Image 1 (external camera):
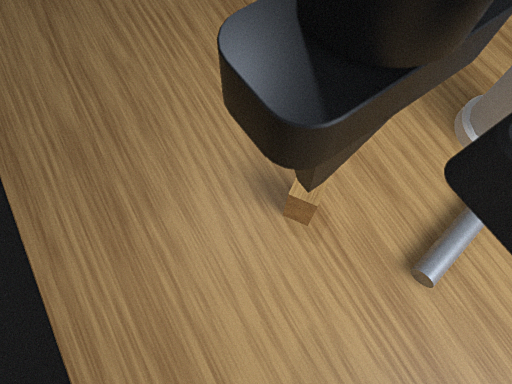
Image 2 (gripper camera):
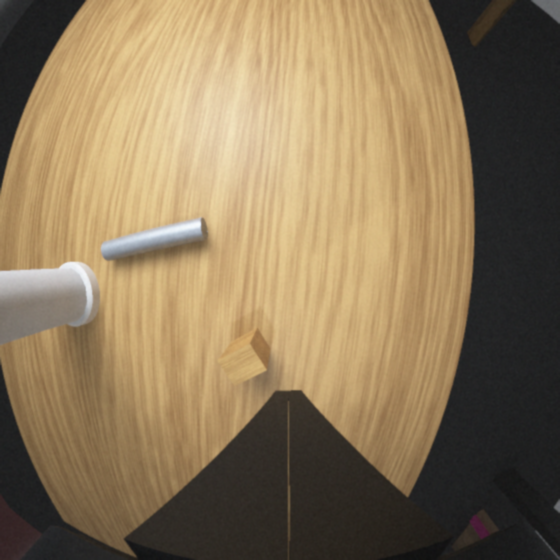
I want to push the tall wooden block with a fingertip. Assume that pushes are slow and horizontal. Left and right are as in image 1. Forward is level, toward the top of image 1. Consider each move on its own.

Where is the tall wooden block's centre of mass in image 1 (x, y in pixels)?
(305, 196)

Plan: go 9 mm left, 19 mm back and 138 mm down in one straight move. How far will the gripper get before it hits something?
All the way

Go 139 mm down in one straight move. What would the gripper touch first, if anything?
Nothing

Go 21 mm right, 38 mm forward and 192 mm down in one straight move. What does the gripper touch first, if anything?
The tall wooden block

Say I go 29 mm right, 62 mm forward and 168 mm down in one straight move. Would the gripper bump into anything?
Yes.
